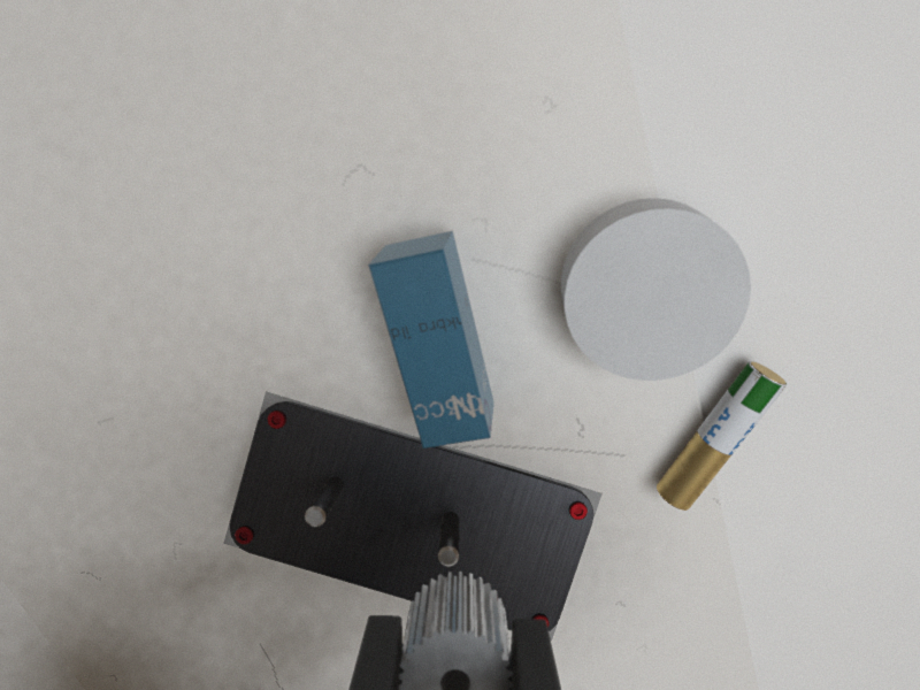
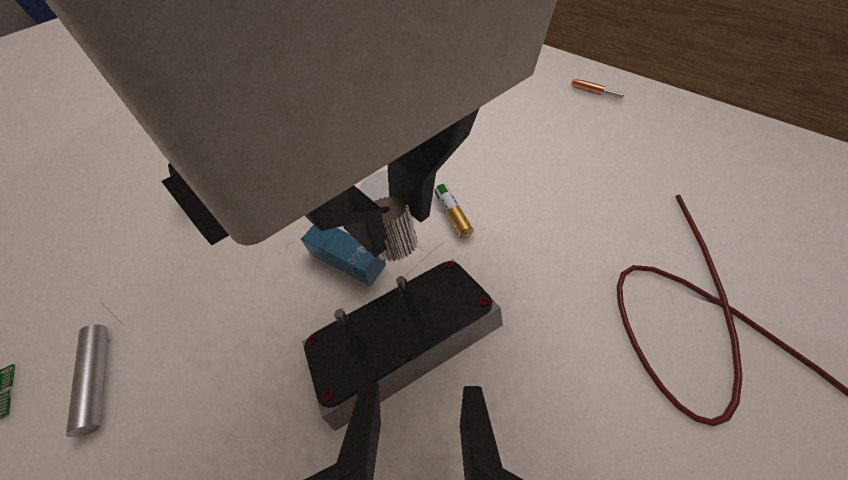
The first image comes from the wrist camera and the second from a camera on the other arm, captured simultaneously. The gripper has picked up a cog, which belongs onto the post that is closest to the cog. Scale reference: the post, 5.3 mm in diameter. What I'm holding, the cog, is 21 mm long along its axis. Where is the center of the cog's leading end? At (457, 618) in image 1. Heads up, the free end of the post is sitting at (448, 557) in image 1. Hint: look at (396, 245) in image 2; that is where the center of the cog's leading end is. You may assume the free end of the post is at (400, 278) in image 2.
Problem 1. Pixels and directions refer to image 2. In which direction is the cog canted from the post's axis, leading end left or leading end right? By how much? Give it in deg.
0.0 degrees

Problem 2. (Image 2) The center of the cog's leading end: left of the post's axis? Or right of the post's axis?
Right

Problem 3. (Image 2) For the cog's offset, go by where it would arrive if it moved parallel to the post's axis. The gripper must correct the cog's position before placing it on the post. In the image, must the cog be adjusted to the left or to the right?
To the left

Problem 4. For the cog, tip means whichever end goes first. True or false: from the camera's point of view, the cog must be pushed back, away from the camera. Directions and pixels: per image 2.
True

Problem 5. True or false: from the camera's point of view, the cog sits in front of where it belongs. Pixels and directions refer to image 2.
True
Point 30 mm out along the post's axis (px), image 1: (444, 624)
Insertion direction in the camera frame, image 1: [0.01, -0.10, 0.99]
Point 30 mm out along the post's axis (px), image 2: (384, 235)
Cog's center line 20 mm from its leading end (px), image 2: (384, 212)
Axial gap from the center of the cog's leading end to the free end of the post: 22.9 mm
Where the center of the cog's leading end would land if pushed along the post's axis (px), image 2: (407, 277)
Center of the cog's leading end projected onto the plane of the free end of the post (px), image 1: (458, 568)
